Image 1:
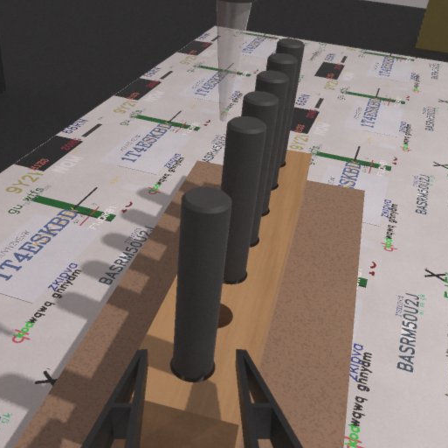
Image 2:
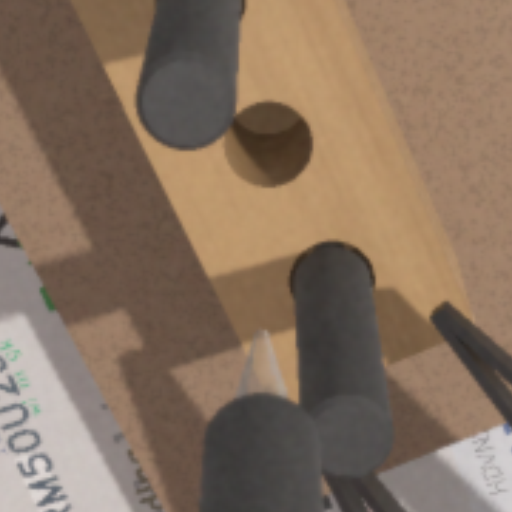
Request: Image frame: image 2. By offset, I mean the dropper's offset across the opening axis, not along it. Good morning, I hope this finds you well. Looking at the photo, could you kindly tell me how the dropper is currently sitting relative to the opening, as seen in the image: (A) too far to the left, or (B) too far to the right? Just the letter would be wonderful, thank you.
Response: A

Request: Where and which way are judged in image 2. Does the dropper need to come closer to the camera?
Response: Yes.

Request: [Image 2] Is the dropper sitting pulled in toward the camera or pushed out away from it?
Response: Pushed out away from the camera, 3 mm.

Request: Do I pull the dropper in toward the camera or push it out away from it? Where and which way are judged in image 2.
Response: Pull it in toward the camera, 3 mm.
